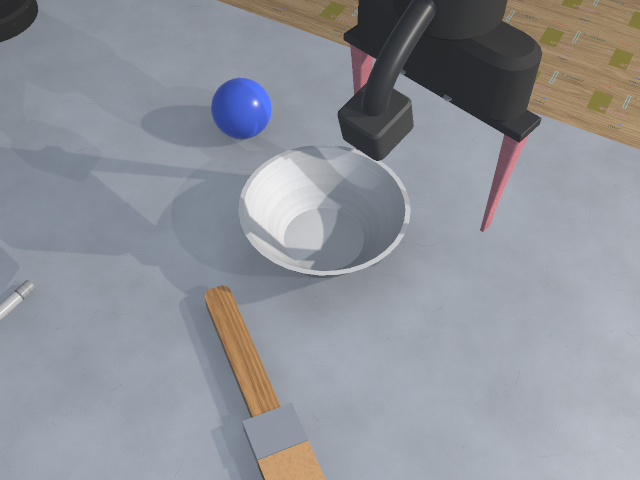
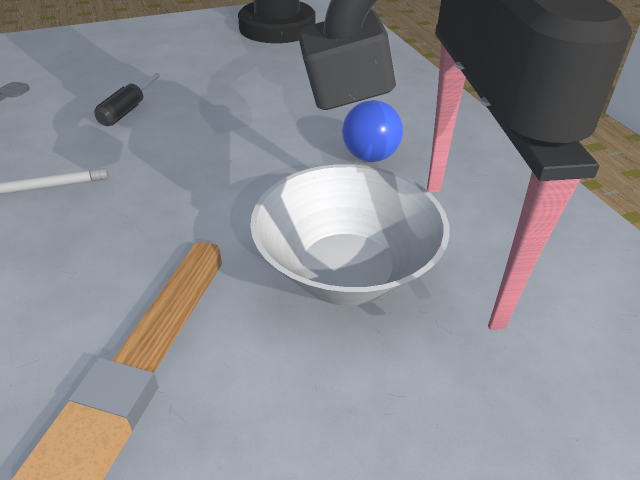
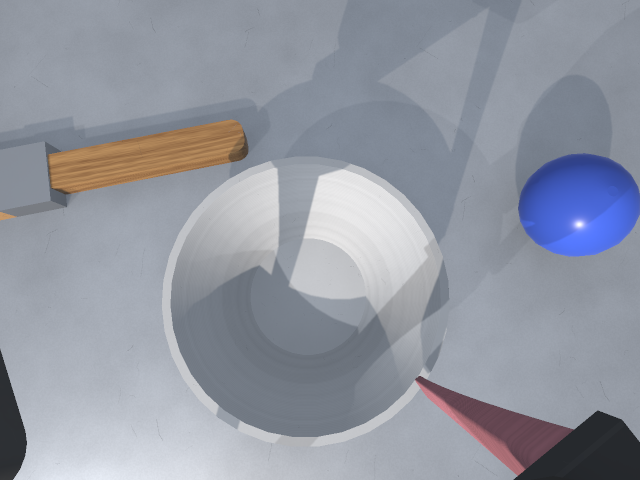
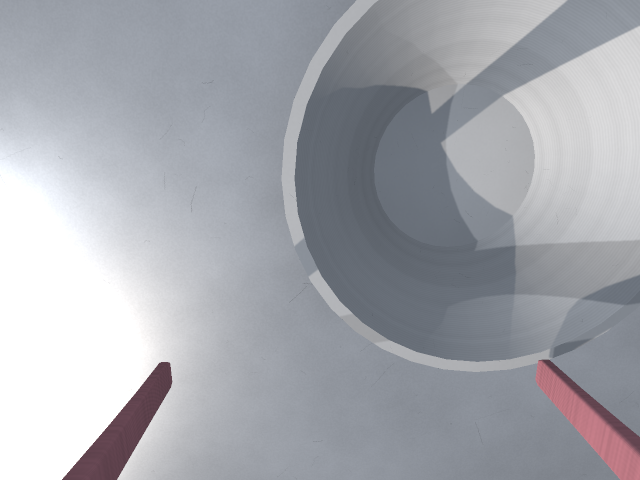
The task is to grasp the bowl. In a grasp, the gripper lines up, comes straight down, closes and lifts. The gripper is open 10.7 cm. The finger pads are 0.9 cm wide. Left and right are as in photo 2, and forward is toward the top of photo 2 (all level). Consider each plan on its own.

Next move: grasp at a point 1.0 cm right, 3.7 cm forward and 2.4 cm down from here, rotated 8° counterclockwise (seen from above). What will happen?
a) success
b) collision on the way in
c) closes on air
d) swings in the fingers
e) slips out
c

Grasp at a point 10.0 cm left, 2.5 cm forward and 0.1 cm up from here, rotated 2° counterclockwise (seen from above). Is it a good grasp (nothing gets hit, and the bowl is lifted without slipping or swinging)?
No.

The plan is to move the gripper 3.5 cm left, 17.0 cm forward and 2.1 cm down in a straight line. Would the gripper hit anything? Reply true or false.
true
